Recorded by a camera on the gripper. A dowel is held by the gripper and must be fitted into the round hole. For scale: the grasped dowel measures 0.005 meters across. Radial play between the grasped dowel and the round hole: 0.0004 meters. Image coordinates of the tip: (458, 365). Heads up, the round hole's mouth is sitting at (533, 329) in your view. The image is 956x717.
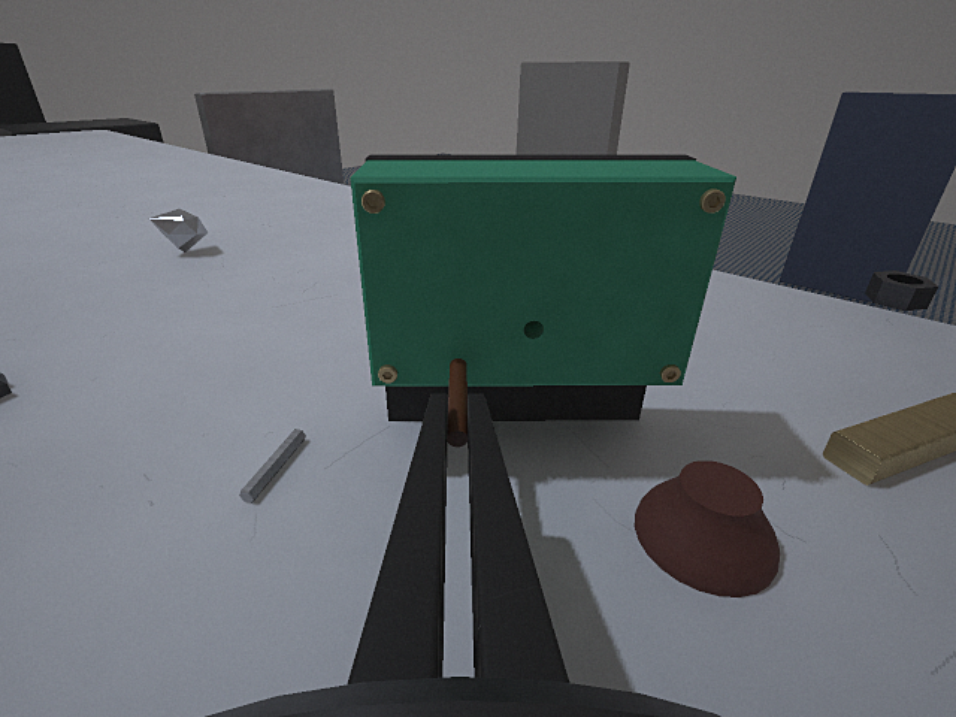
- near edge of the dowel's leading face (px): (457, 358)
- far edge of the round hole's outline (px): (534, 338)
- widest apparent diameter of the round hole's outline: 20 px
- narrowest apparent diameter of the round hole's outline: 18 px
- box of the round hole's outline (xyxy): [523, 320, 543, 338]
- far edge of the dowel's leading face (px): (459, 372)
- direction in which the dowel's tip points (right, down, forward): [0.00, -0.51, 0.86]
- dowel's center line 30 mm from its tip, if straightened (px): (458, 429)
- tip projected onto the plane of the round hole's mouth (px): (458, 363)
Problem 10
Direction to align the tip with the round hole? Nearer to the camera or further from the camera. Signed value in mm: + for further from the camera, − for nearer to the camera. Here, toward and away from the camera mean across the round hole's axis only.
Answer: -7.7
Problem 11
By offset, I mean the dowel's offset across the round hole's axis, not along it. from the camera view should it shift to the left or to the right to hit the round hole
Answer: to the right
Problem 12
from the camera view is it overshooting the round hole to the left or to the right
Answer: to the left
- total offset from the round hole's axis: 24.3 mm
